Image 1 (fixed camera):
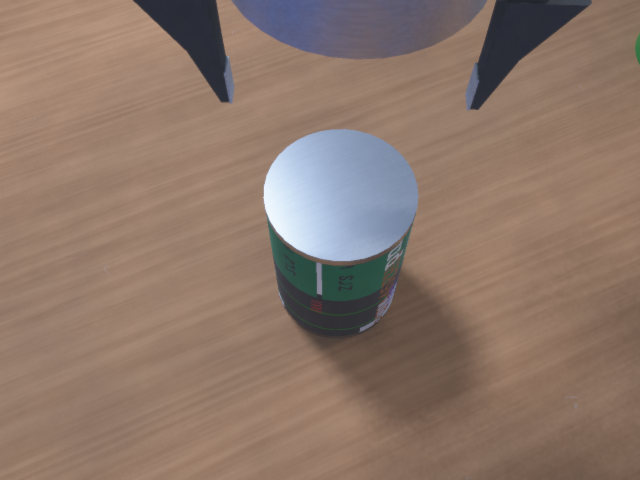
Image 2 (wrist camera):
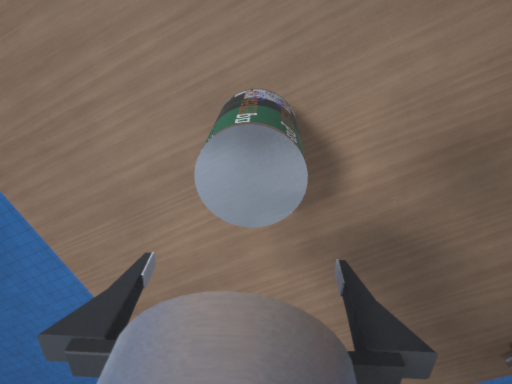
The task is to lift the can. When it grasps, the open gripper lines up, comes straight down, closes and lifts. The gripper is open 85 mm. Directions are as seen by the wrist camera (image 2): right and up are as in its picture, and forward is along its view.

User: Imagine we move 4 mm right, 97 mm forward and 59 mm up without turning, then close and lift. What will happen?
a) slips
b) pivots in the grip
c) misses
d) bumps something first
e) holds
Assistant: e

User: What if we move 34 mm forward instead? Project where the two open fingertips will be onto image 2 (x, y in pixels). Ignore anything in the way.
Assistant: (172, 247) and (321, 252)

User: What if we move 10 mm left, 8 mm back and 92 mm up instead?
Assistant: (128, 57) and (316, 61)
